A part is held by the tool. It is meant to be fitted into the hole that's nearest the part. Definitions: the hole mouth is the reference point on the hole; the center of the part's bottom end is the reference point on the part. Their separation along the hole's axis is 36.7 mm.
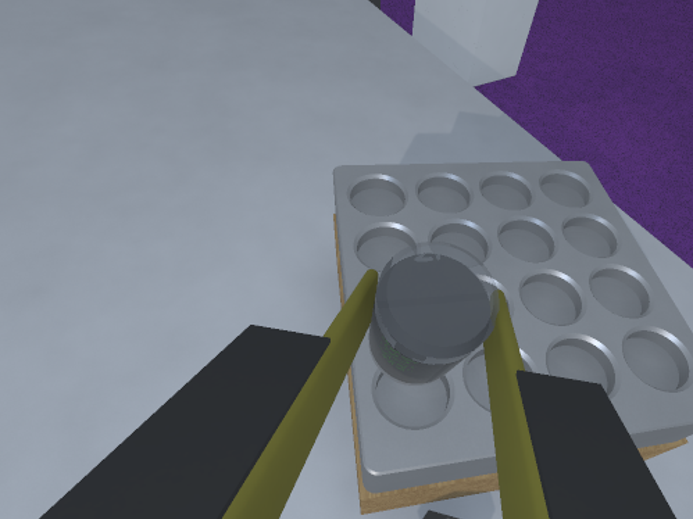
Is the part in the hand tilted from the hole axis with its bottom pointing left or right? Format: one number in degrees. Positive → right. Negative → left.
-6

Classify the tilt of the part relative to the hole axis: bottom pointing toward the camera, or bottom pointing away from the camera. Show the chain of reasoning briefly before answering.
Bottom at [412, 342]
30 mm back along its center line: [431, 310]
If it were straight, that would be at [425, 283]
The difference has a component of 22.2 px toward the camera
At about 3.38 px/mm, that's 22.2 / 3.38 = 6.6 mm
Its top leans asin(6.6 / 30) = 13° that way, so its bottom points away from the camera
So: away

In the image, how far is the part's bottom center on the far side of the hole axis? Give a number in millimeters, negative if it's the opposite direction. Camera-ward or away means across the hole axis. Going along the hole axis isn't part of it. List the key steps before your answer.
Bottom at [412, 342], hole at [413, 388]
Gap along the axis ≈ 36.7 mm
Pushed straight in, it lands at [402, 388]
Its miss has a component of 3.0 px toward the camera
Scale that way ≈ 2.46 px/mm
Offset = 3.0 / 2.46 = 1.2 mm
So: -1.2

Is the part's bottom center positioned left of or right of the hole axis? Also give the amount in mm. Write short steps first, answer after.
Bottom at [412, 342], hole at [413, 388]
Gap along the axis ≈ 36.7 mm
Pushed straight in, it lands at [402, 388]
Its miss has a component of 10.7 px left
Scale that way ≈ 2.63 px/mm
Offset = 10.7 / 2.63 = 4.1 mm
So: left, 4.1 mm

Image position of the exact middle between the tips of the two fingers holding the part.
[431, 304]

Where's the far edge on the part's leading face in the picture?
[422, 308]

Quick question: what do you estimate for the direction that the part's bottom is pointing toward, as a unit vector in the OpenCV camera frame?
[-0.15, 0.33, 0.93]

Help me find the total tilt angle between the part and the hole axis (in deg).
14°
